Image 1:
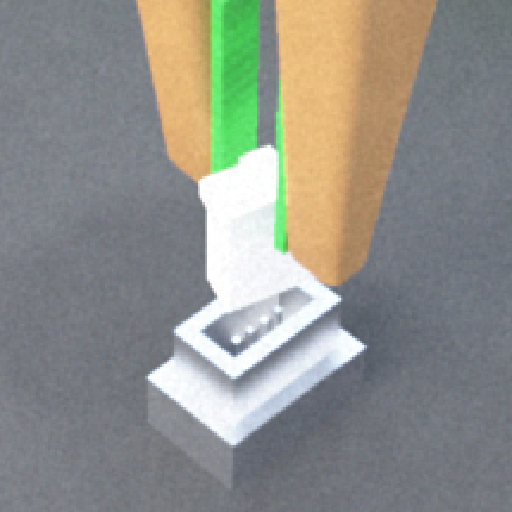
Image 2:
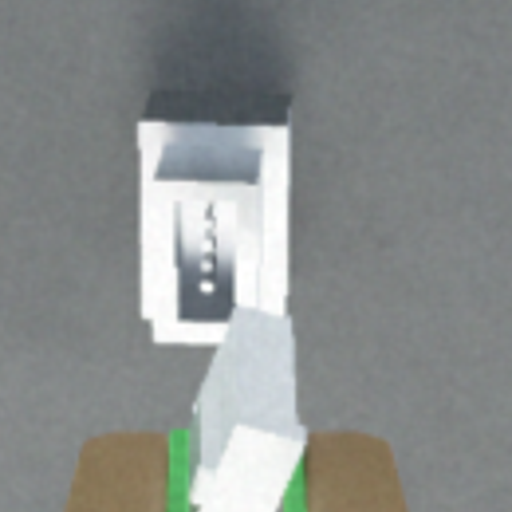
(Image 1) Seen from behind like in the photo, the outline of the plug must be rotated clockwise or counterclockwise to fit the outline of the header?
counterclockwise
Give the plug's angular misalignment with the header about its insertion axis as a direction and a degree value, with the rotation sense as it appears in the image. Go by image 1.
clockwise 19.0 deg
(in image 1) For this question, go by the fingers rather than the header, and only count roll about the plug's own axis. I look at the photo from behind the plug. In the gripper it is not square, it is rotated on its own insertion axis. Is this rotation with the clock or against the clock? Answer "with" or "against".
with
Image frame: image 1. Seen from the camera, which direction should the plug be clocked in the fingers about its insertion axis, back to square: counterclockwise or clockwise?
counterclockwise
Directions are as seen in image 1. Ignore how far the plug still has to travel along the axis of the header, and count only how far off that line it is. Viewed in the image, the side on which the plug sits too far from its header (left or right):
Right
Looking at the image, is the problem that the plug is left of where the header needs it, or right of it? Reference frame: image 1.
It's right of it.
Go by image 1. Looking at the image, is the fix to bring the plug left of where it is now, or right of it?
The fix is to bring it left.
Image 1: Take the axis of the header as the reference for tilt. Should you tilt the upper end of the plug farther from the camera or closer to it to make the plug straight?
farther
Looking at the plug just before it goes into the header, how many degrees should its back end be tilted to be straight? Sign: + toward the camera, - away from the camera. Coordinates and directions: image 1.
-7.3°
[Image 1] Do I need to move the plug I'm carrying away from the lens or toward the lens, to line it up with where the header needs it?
I need to move it away from the lens.
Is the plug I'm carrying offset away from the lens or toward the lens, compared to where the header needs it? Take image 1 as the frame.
It's offset toward the lens.
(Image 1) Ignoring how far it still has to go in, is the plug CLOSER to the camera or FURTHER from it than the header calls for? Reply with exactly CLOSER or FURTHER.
CLOSER
